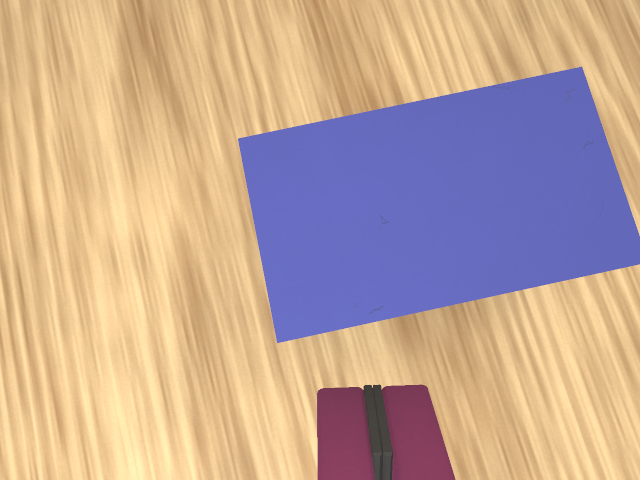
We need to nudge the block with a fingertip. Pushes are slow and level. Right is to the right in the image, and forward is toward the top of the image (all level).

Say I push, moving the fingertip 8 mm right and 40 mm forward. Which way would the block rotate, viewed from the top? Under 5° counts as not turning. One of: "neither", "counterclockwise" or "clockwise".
clockwise

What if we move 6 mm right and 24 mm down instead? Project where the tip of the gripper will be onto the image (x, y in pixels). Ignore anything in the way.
[384, 388]

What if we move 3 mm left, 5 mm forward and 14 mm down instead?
[354, 375]
